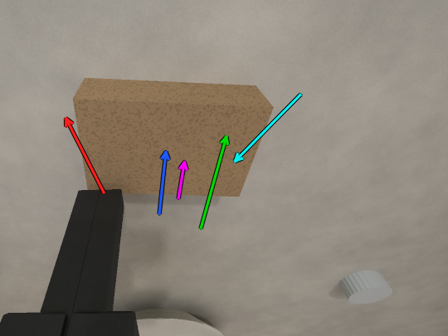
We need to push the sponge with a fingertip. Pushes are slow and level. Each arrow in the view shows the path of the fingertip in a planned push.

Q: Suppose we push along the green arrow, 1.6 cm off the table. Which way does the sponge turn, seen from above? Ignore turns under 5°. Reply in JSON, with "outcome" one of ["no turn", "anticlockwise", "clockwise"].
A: {"outcome": "anticlockwise"}
